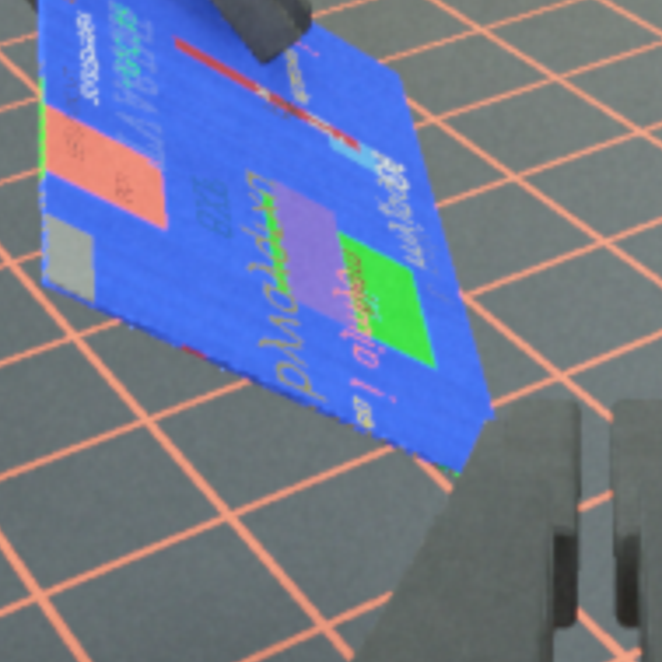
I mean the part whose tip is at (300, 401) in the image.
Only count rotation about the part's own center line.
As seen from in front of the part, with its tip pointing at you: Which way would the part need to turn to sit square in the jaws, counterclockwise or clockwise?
clockwise

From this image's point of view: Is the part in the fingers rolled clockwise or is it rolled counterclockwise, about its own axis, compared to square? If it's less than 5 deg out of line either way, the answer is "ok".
counterclockwise

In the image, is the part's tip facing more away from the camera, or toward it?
toward
